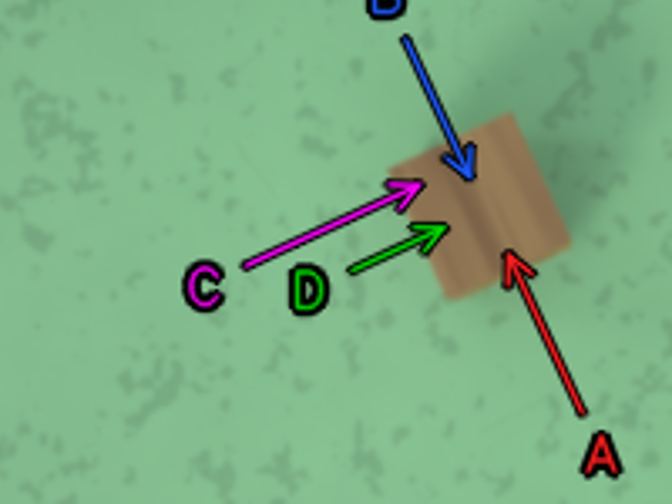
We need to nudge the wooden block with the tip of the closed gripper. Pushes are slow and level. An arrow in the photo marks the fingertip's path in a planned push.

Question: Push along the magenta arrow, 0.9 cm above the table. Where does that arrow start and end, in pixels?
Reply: From (245, 265) to (418, 185)

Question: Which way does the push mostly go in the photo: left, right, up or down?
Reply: right

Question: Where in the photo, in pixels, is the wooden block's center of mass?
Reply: (484, 211)

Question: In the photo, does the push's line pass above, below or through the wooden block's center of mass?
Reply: Above it

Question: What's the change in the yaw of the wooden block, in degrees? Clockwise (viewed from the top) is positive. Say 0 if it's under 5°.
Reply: 25
